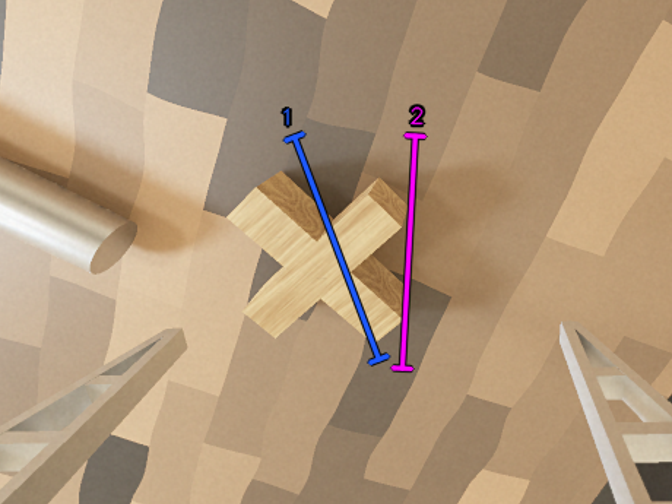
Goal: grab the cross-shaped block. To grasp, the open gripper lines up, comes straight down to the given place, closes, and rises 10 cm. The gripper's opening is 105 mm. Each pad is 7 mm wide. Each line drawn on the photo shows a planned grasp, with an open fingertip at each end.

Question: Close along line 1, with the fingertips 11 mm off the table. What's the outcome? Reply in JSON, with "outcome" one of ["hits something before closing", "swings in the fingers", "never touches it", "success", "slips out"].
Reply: {"outcome": "success"}
